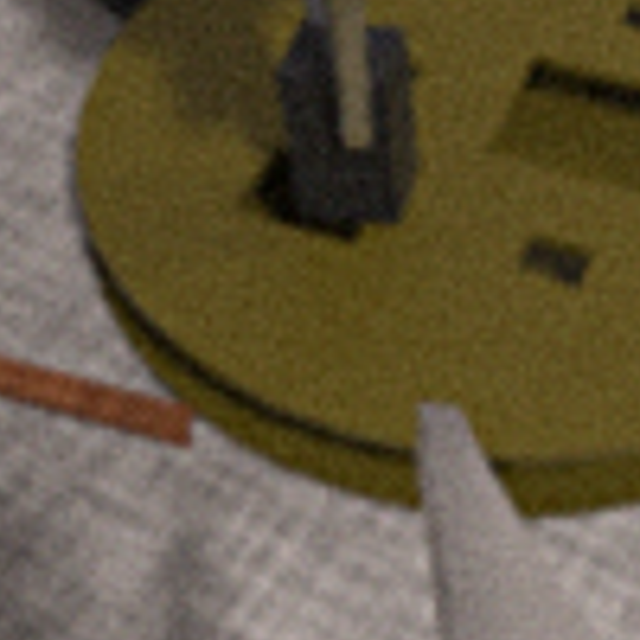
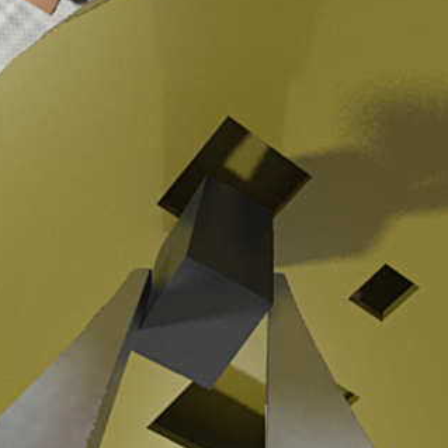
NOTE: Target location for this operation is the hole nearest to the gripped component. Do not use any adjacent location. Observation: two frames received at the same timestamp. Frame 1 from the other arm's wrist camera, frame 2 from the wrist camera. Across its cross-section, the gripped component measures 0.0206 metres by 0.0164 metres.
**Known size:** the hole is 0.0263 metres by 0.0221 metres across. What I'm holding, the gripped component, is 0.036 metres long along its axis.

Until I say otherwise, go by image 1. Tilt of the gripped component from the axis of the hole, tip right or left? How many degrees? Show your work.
Tip at [360, 191]
10 mm back along its center line: [355, 154]
If it were straight, that would be at [361, 153]
The difference has a component of 5.8 px left
At about 5.08 px/mm, that's 5.8 / 5.08 = 1.1 mm
Its back end leans asin(1.1 / 10) = 6° that way, so its tip points right
Answer: 6° right
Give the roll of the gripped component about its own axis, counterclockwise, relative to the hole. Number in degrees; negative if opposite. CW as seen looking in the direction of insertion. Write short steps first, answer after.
Across its tip, its midline runs from [312, 185] to [410, 197]
Matched to the hole, that would run from [314, 182] to [408, 200]
So it's rolled about 6° counterclockwise
Answer: 6
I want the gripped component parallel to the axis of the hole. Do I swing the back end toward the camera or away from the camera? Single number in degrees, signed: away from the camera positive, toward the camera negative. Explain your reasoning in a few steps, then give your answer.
If it were straight, the gripped component would be seen about 47° from end-on
It's seen about 47° from end-on
Its back end leans 47 - 47 = 0°
Answer: 0
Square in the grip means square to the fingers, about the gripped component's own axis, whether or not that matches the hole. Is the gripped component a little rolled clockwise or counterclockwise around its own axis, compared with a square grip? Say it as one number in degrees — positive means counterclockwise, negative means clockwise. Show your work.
Across its tip, its midline runs from [312, 185] to [410, 197]
Square in the fingers, that would run from [311, 203] to [410, 178]
So it's rolled about 30° clockwise
Answer: -30
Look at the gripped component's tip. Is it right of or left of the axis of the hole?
right
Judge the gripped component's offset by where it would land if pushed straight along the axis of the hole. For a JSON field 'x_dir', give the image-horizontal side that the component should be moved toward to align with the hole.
left
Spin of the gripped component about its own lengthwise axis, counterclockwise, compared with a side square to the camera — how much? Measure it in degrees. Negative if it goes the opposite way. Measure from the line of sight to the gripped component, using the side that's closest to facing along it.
-21
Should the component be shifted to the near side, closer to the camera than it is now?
No
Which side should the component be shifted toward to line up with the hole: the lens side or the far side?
the far side
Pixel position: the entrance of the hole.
[313, 192]
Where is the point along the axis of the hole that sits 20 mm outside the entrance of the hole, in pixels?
[312, 116]
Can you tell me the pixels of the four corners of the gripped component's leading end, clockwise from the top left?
[323, 158], [420, 169], [400, 226], [300, 213]
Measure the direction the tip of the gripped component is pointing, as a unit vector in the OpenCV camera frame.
[0.11, 0.70, 0.70]
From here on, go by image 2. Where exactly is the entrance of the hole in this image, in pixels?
[233, 190]
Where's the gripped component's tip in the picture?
[216, 229]
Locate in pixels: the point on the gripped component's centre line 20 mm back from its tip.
[207, 276]
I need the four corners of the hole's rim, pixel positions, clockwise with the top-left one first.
[228, 115], [312, 176], [237, 257], [156, 204]
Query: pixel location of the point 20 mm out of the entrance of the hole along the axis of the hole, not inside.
[226, 242]
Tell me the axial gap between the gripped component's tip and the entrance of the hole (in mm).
1.6
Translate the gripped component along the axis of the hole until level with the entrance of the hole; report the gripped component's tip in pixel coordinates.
[216, 225]
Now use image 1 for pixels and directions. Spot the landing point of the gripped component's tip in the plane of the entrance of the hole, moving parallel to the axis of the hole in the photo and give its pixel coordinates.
[360, 197]
